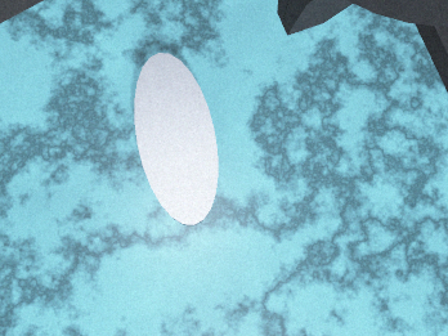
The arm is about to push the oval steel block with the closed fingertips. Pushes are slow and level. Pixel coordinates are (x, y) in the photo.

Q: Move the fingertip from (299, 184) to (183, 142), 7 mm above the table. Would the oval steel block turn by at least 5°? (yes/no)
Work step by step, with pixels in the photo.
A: In the photo, it goes mostly left.
The center of mass is at (176, 140).
The push's line passes through the center of mass.
Pushing left, through the center of mass, slides it with almost no turn.
Answer: no
